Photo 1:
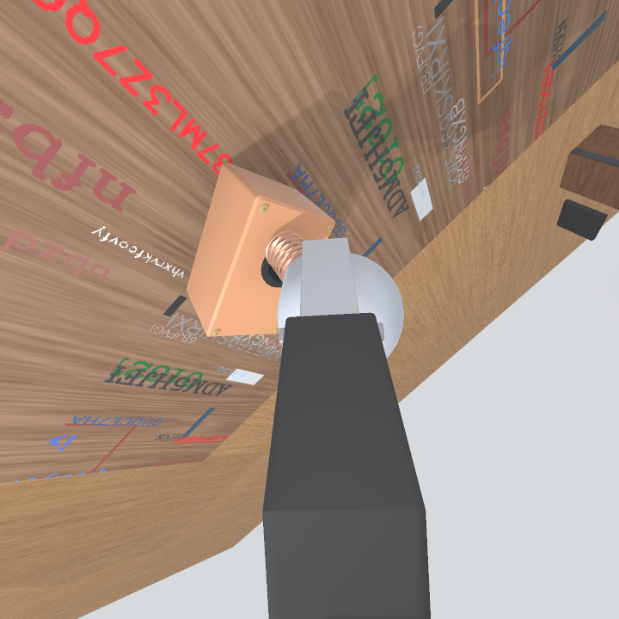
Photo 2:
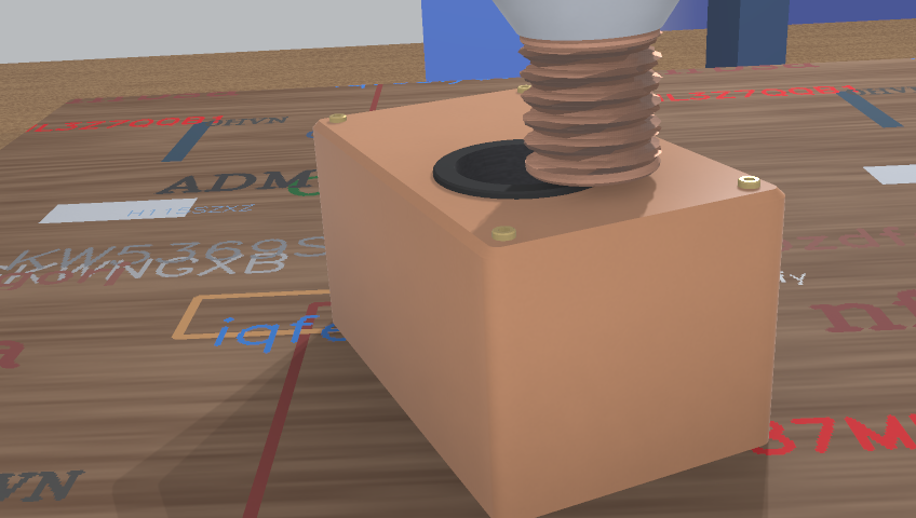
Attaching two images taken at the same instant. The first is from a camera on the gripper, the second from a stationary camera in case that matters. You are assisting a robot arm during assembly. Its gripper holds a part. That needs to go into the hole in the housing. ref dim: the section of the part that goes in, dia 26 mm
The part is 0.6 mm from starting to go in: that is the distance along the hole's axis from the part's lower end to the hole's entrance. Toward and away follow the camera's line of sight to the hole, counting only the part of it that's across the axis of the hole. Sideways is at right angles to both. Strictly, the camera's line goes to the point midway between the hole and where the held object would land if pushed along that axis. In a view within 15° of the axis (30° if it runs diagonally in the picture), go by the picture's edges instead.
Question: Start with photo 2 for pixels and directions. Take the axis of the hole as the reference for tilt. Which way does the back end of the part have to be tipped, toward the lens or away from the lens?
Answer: Toward the lens
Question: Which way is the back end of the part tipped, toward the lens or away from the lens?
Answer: Away from the lens
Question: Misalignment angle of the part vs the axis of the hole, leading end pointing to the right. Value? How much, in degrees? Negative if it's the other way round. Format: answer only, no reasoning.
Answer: 1
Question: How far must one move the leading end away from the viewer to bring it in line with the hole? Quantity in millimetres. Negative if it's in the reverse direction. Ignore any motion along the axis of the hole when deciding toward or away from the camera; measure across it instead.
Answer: 6.1
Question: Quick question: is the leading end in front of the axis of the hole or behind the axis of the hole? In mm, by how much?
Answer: in front, 6.1 mm
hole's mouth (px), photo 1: (287, 265)
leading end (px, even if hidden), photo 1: (283, 248)
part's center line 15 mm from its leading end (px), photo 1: (295, 262)
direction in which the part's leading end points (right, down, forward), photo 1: [-0.50, -0.67, 0.56]
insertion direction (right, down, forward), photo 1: [-0.51, -0.64, 0.58]
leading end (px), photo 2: (592, 168)
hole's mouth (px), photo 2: (522, 163)
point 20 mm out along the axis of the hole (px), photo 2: (519, 60)
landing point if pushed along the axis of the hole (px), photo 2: (592, 171)
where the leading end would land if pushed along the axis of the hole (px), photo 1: (283, 247)
